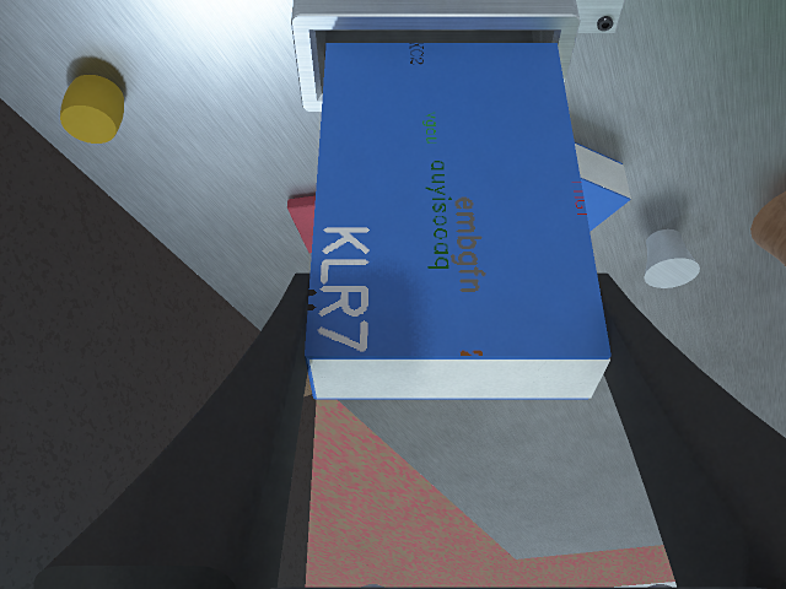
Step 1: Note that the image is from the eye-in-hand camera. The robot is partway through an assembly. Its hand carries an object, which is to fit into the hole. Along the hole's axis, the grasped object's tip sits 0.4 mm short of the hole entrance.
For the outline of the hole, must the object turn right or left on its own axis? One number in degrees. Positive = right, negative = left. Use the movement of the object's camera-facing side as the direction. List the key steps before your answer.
Across its tip, its midline runs from (329, 71) to (549, 71)
Matched to the hole, that would run from (329, 71) to (549, 71)
So it's rolled about 0°
Answer: 0
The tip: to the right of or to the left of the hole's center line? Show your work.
Tip at (439, 71), hole at (433, 67)
Gap along the axis ≈ 0.4 mm
Pushed straight in, it lands at (439, 70)
Its miss has a component of 6.5 px right
Scale that way ≈ 3.22 px/mm
Offset = 6.5 / 3.22 = 2.0 mm
Answer: Right
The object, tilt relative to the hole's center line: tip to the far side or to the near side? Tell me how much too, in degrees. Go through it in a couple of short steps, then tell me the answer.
Tip at (439, 71)
50 mm back along its center line: (445, 195)
If it were straight, that would be at (445, 194)
The difference has a component of 0.4 px to the far side
At about 2.34 px/mm, that's 0.4 / 2.34 = 0.2 mm
Its back end leans asin(0.2 / 50) = 0° that way
Answer: 0°
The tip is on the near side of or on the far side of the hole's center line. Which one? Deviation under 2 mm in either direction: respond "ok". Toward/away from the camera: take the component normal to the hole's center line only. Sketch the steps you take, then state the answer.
Tip at (439, 71), hole at (433, 67)
Gap along the axis ≈ 0.4 mm
Pushed straight in, it lands at (439, 70)
Its miss has a component of 3.6 px to the far side
Scale that way ≈ 2.52 px/mm
Offset = 3.6 / 2.52 = 1.4 mm
Answer: ok
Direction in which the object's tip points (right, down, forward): [0.00, -0.84, 0.54]
